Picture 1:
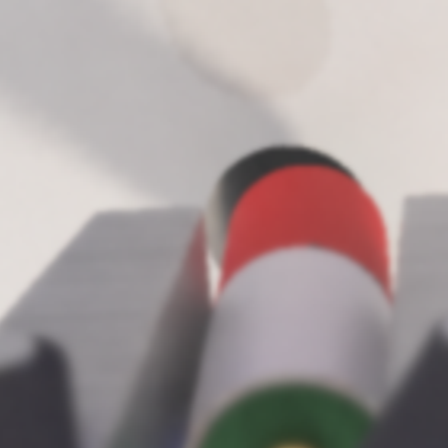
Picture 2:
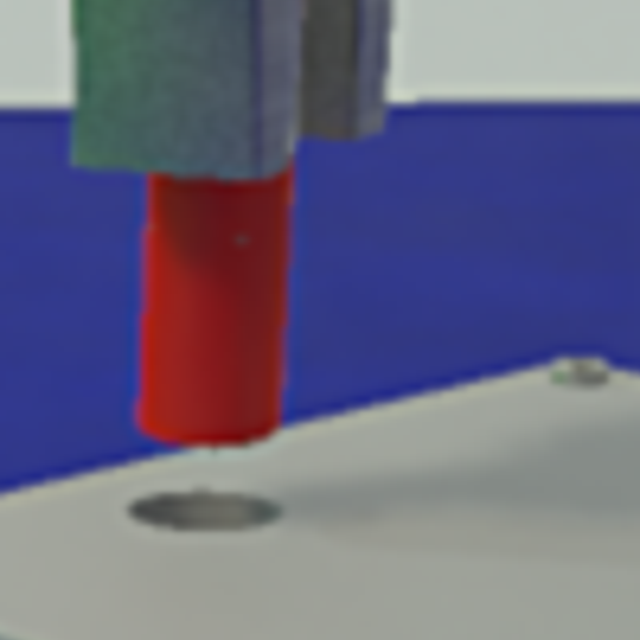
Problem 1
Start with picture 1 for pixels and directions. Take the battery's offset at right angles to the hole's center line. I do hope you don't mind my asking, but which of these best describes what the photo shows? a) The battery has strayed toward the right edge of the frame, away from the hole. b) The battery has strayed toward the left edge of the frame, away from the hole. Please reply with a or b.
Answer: a
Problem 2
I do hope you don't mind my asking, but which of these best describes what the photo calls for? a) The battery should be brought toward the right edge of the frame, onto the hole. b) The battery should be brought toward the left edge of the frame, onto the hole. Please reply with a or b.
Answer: b
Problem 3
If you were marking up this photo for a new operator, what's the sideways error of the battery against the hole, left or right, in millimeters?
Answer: Right, 1 mm
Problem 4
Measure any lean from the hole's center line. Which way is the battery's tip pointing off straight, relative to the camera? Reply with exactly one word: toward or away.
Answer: away
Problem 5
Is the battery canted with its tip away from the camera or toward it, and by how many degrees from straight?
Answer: Tip away from the camera, 3°
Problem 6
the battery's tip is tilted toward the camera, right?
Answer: no
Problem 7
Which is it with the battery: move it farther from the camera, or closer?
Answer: Move it farther from the camera, 1 mm.
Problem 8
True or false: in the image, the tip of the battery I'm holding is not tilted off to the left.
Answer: False
